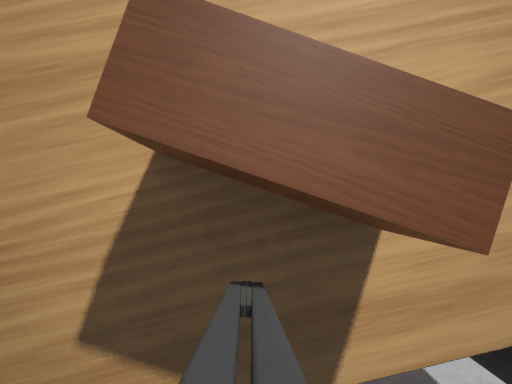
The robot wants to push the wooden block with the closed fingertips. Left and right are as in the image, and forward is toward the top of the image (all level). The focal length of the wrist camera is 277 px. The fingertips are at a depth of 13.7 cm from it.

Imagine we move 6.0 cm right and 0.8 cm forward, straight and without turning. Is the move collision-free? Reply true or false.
true
